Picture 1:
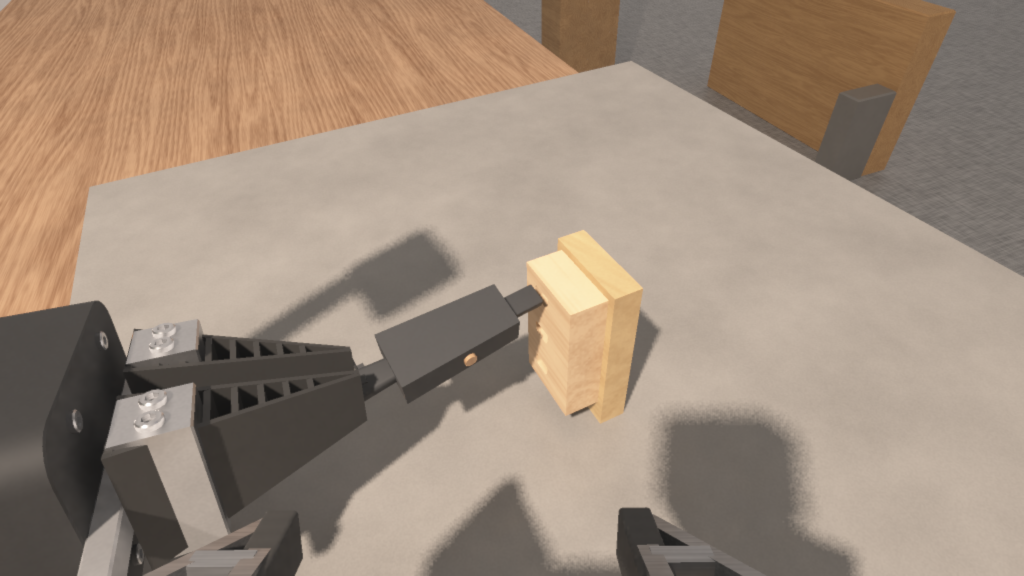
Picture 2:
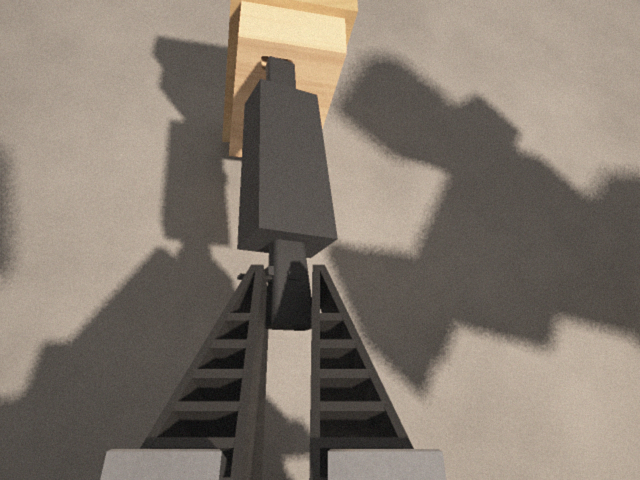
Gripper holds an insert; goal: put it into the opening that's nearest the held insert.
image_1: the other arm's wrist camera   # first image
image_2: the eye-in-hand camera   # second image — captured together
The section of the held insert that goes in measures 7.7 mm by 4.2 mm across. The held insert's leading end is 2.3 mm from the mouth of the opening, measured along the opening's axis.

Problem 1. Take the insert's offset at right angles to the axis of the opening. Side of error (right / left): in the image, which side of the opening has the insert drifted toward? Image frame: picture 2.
Right
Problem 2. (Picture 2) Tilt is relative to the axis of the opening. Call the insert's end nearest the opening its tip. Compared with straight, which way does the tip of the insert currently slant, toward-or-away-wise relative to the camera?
Toward the camera
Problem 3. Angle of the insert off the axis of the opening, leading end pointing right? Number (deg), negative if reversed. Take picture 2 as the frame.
-3.7
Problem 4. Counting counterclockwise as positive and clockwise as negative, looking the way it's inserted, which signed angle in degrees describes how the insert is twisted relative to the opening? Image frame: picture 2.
-16.3°
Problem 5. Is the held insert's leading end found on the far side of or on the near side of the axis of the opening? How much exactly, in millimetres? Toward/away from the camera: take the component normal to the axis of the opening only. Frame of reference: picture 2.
near side, 2.5 mm
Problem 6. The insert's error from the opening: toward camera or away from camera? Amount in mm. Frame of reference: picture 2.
Toward camera, 2.5 mm.
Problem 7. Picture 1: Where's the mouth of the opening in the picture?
(541, 297)
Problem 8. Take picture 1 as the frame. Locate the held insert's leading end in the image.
(536, 295)
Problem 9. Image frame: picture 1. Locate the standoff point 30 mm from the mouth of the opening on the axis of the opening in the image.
(458, 328)
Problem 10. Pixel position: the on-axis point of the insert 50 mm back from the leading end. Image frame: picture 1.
(398, 366)
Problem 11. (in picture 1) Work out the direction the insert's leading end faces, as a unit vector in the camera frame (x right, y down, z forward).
[0.86, -0.42, 0.30]
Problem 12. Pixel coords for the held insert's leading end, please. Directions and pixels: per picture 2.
(279, 64)
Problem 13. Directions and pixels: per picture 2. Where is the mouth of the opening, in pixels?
(276, 64)
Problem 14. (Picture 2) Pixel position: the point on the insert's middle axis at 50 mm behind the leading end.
(286, 234)
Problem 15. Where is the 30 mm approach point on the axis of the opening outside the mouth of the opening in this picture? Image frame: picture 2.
(272, 152)
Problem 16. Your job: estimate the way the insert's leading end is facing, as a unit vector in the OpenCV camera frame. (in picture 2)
[-0.06, -0.92, 0.38]
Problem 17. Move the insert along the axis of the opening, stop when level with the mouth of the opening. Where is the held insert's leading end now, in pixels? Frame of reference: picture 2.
(279, 58)
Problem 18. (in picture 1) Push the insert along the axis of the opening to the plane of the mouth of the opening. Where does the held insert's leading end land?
(542, 293)
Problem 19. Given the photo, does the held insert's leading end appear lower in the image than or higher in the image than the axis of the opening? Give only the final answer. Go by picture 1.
higher
